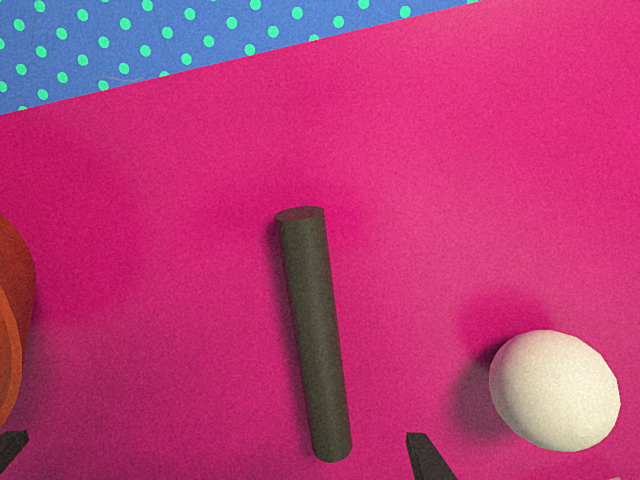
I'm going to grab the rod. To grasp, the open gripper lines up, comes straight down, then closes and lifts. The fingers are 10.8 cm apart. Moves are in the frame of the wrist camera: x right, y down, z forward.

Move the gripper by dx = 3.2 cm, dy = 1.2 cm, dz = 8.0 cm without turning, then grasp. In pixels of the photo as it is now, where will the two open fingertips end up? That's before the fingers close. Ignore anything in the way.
(213, 380) and (437, 381)

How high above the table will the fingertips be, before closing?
0.8 cm

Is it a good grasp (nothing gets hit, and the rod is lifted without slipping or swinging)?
Yes.

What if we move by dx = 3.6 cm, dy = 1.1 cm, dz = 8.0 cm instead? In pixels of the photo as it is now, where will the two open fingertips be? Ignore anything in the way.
(222, 377) and (446, 379)

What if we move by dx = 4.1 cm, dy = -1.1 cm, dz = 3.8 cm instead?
(207, 357) and (492, 358)

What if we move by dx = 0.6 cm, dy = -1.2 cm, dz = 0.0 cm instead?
(49, 393) and (427, 395)

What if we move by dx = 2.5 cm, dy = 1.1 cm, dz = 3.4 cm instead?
(161, 419) and (453, 421)
